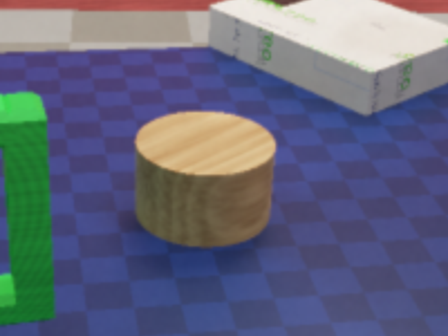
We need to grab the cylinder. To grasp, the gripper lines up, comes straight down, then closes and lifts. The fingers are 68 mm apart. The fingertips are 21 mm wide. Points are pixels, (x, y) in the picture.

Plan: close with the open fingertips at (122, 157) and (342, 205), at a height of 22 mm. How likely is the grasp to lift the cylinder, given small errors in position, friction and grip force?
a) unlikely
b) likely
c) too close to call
c
